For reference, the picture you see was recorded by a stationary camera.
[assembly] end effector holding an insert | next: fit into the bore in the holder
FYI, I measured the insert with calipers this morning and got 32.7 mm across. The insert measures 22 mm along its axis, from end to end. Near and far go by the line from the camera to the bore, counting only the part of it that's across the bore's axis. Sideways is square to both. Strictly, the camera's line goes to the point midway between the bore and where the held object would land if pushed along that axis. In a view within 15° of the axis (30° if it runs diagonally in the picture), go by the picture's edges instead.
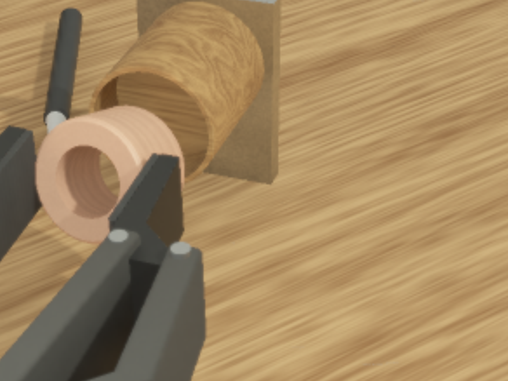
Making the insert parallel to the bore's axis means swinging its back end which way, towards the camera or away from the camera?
Away
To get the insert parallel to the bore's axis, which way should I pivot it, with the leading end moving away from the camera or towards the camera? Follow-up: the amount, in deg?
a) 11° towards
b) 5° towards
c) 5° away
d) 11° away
a
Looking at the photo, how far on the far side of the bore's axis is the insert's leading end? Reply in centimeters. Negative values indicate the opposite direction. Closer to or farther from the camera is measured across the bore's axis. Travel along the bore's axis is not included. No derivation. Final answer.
0.33
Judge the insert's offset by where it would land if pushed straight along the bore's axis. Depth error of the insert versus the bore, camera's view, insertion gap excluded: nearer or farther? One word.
farther
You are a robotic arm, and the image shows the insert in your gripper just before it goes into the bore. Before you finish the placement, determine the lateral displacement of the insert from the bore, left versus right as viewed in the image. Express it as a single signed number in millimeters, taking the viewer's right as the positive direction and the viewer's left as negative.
+2.1 mm
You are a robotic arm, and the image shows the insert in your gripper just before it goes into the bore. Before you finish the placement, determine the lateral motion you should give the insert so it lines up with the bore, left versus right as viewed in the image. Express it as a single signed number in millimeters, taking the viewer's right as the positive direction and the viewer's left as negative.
-2.1 mm
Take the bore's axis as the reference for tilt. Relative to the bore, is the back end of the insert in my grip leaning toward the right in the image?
No
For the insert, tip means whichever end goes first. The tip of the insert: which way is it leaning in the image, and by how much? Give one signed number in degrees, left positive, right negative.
-16°
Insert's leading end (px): [130, 167]
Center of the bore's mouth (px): [150, 128]
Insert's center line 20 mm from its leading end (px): [91, 180]
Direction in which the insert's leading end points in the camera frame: [0.41, -0.27, 0.87]
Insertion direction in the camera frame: [0.31, -0.57, 0.76]
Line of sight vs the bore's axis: 37°
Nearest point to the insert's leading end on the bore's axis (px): [130, 154]
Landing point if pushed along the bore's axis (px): [150, 140]
